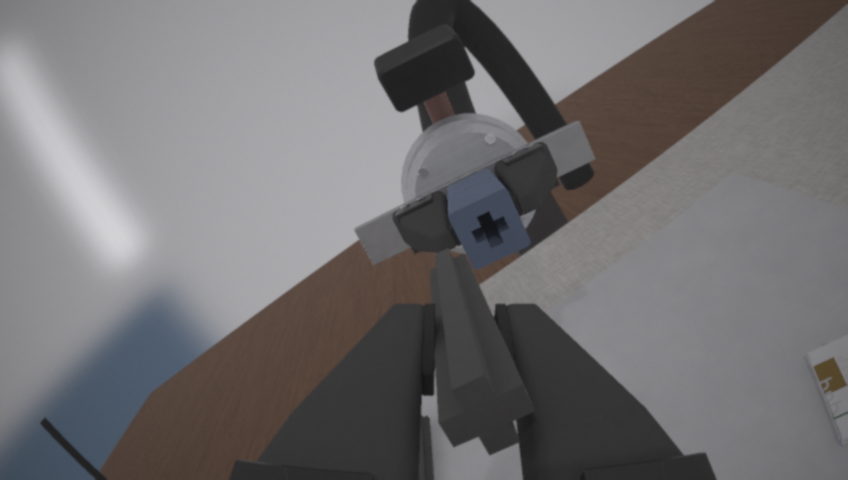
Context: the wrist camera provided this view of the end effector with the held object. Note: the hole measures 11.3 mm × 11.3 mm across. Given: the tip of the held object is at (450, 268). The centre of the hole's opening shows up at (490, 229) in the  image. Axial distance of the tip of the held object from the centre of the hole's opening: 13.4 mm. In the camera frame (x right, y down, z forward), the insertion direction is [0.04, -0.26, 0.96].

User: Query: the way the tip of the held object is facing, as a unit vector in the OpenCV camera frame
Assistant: [0.00, -0.16, 0.99]
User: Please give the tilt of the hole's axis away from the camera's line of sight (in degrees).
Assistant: 15
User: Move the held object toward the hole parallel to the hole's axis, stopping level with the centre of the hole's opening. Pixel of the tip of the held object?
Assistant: (449, 254)
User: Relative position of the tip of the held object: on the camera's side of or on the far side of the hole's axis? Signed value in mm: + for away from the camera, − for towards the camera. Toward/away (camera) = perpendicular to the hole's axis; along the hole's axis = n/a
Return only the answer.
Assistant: 5
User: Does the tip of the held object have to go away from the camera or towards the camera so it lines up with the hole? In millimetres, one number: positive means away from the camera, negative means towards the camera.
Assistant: -5
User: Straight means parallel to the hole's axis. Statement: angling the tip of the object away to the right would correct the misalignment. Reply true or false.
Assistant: true
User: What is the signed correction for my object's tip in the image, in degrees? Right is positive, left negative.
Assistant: 4°
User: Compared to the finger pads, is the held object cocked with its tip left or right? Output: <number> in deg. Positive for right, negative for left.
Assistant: -2
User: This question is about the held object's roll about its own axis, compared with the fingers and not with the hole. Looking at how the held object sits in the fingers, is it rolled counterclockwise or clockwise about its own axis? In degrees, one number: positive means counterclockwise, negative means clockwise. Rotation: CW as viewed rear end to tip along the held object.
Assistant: 27
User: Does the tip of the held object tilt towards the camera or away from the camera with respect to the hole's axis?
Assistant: Away
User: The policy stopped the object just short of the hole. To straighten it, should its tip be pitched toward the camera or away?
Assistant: Its tip should be pitched toward the camera.
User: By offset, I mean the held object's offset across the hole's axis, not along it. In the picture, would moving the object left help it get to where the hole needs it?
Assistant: No
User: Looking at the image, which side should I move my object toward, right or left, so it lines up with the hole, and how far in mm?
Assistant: Right, 14 mm
